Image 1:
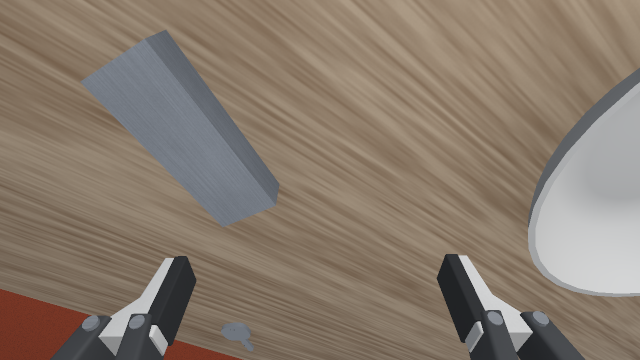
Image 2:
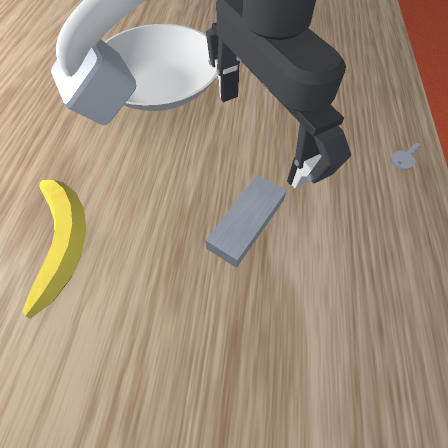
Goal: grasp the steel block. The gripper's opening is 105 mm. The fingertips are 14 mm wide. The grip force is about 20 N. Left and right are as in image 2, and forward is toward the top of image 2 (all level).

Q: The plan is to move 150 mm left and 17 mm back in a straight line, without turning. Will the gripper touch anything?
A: No
